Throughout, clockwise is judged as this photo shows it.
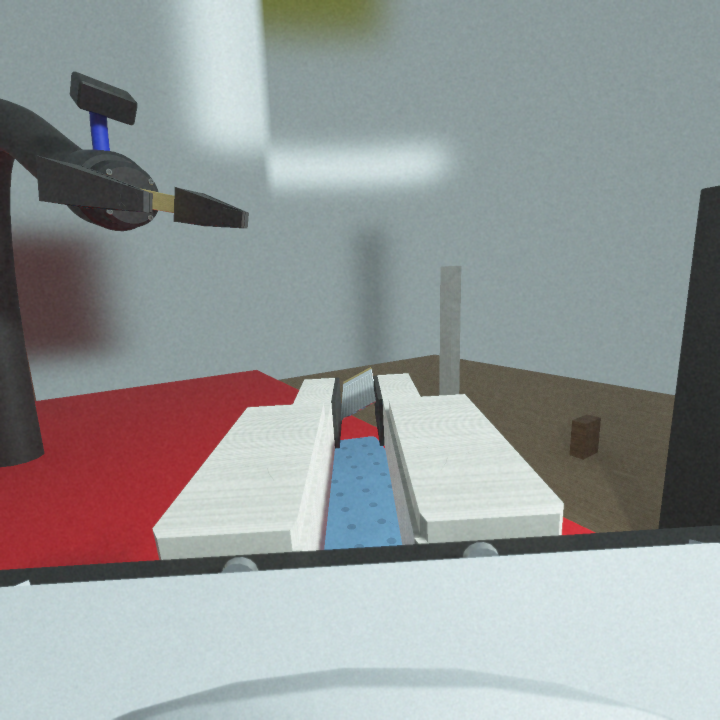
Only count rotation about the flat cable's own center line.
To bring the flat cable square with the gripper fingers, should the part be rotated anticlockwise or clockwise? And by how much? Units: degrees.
26.1° clockwise
